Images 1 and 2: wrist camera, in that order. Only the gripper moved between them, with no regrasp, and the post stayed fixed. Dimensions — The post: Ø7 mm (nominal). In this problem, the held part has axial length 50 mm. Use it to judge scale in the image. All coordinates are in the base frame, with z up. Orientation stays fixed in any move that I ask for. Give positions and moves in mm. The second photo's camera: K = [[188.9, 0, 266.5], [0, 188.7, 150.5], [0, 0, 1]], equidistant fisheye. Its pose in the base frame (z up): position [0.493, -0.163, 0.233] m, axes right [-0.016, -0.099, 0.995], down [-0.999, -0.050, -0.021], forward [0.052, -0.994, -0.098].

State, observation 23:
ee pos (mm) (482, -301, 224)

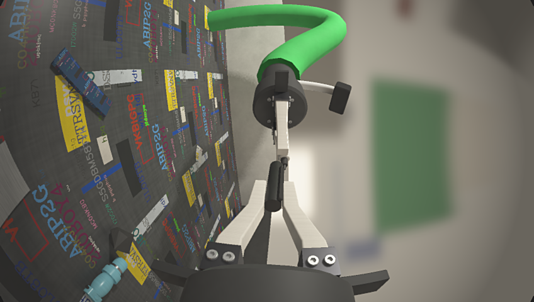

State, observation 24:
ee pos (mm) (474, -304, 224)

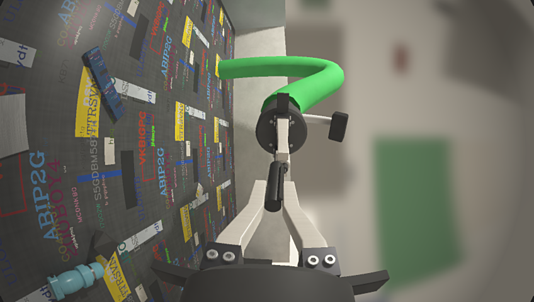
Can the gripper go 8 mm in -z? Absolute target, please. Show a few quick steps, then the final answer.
Now at (474, -304, 224)
Move by (0, 0, -8)
x: 474 + 0 = 474
y: -304 + 0 = -304
z: 224 - 8 = 216
Answer: (474, -304, 216)
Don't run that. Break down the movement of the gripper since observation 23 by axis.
(-8, -3, 0)
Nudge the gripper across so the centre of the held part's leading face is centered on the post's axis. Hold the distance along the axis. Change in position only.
(-8, -5, 7)
